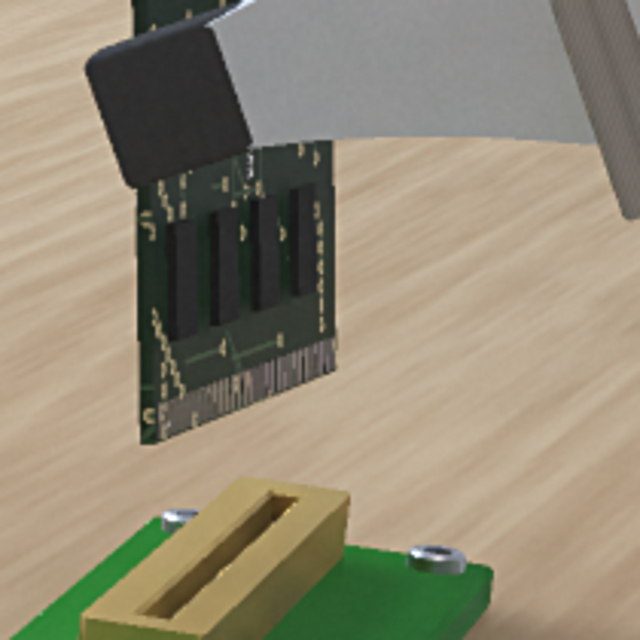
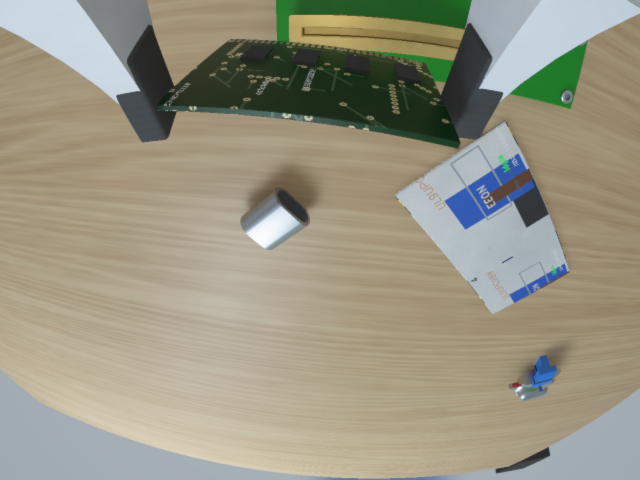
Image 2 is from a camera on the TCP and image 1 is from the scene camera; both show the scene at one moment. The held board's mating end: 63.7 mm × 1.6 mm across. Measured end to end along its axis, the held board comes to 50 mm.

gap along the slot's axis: 10.3 mm
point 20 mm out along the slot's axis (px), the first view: x=246, y=359
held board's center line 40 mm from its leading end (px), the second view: x=309, y=97
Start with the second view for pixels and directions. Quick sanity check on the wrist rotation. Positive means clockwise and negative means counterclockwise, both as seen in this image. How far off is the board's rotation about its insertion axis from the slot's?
6°
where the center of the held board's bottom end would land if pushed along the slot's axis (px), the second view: x=328, y=43
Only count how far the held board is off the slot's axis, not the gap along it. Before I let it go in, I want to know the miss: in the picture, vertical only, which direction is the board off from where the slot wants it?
Down
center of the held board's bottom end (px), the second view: x=326, y=47
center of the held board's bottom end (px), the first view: x=243, y=406
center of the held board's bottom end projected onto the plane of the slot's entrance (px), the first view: x=231, y=501
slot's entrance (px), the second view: x=397, y=36
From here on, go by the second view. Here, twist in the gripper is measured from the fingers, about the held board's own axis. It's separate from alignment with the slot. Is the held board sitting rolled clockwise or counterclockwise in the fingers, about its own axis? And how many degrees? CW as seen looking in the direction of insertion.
clockwise, 5°
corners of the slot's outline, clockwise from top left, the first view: x=137, y=613, x=274, y=489, x=301, y=493, x=166, y=618
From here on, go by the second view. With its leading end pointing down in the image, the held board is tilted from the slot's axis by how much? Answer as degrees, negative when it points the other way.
-8
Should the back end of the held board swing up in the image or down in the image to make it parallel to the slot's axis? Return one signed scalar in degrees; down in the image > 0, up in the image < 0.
-8
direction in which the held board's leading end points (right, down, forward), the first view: [0.05, 0.98, 0.19]
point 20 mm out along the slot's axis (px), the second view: x=407, y=43
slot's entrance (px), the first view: x=223, y=550
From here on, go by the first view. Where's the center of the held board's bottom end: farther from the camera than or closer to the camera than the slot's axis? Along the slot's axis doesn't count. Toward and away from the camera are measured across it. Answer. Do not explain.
farther
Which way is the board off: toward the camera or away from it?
Away from the camera, 24.1 mm.
